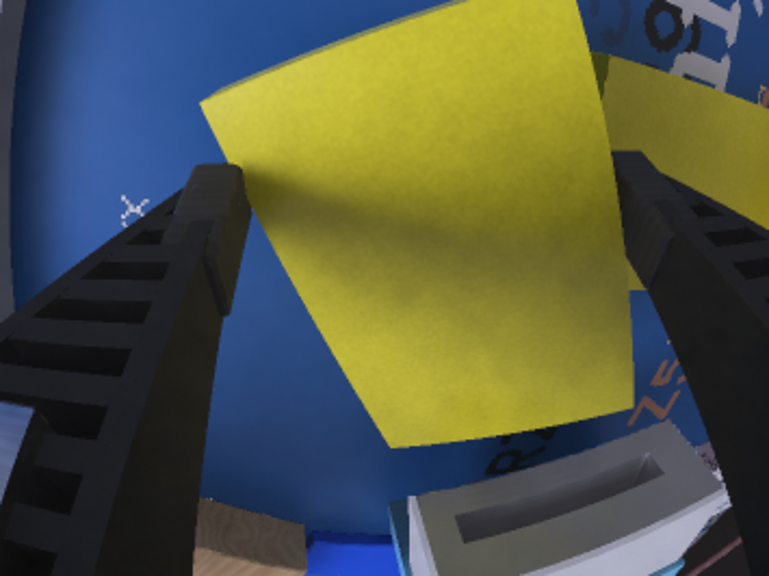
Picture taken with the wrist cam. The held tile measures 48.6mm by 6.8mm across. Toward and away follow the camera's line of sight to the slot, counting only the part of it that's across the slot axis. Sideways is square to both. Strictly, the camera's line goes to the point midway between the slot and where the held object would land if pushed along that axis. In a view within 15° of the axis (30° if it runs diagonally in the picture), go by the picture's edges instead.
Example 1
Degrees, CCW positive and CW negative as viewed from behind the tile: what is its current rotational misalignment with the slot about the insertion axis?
-20°
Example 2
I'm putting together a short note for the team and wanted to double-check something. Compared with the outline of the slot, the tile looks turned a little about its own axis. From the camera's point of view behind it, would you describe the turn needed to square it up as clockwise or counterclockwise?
Counterclockwise
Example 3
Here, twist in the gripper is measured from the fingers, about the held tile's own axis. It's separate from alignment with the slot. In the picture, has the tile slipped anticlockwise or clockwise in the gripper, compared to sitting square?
clockwise
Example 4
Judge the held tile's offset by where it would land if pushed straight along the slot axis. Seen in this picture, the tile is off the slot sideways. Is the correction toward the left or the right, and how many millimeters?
Toward the right, 16.2 mm
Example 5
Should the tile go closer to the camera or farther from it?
Closer
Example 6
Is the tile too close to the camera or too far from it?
Too far
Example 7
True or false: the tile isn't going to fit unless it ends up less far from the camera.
True
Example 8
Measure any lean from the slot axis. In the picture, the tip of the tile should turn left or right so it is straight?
left
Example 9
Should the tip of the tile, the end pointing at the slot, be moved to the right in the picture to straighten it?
No
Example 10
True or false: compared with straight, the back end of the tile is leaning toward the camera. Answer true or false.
true
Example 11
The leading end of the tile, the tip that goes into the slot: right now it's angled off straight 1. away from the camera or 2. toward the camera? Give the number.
1
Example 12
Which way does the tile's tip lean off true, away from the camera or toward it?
Away
